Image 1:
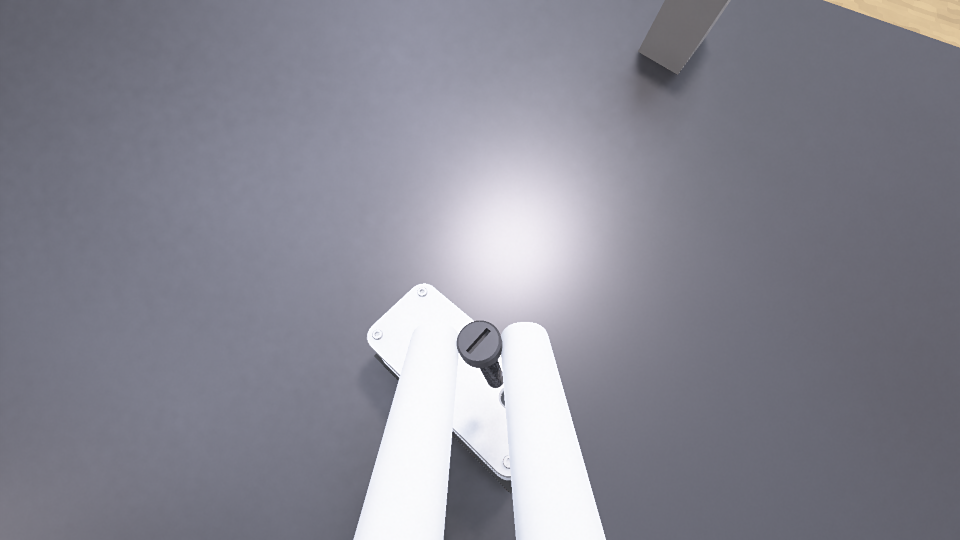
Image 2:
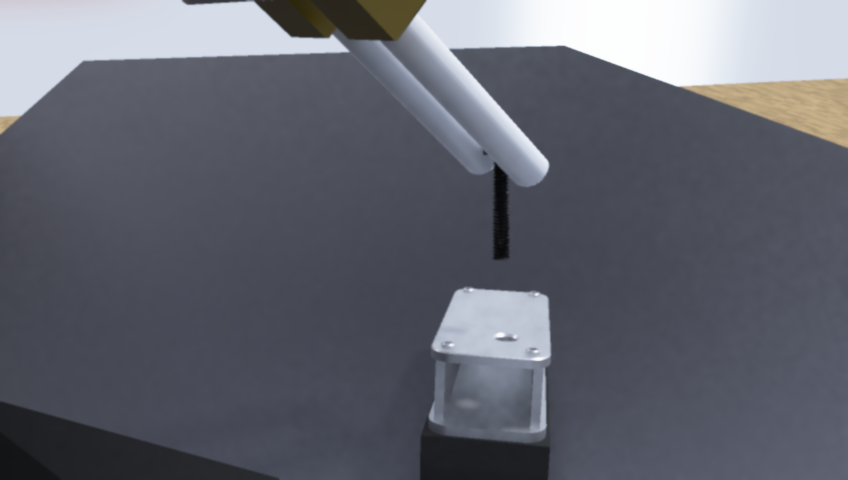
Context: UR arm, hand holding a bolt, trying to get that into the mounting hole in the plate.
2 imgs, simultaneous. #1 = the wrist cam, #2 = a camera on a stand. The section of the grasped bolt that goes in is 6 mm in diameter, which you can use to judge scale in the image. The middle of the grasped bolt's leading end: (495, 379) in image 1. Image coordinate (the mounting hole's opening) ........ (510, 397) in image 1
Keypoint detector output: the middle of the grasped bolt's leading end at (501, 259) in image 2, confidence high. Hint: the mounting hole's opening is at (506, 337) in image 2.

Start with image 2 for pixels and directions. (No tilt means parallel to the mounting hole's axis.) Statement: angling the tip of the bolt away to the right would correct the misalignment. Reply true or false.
false
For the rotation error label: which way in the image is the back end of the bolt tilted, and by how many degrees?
Left, 3°
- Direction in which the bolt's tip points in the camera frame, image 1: [0.15, 0.48, 0.86]
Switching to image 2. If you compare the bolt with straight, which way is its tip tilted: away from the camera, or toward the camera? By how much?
Toward the camera, 4 degrees
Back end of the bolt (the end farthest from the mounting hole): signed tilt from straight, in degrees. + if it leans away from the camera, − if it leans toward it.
4°
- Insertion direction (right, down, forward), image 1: [0.06, 0.49, 0.87]
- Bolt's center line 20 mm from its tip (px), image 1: (487, 362)
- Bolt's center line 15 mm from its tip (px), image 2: (501, 213)
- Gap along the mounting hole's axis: 25 mm
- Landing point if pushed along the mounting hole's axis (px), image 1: (497, 396)
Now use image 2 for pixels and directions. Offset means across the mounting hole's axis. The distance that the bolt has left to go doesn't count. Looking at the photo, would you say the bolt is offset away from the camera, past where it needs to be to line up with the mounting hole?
Yes
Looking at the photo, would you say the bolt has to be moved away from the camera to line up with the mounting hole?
No
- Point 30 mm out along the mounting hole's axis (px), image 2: (510, 247)
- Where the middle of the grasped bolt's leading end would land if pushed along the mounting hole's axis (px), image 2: (497, 333)
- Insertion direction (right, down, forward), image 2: [-0.03, 0.98, 0.18]
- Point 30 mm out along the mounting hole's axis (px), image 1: (510, 377)
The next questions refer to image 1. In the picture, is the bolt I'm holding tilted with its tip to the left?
No
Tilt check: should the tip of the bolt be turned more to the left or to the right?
left
